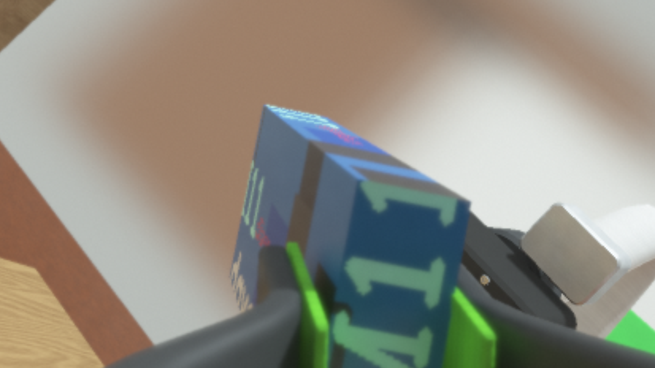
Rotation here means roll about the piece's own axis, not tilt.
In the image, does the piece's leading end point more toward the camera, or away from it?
Away
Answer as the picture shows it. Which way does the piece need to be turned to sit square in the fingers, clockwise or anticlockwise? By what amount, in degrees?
9° anticlockwise
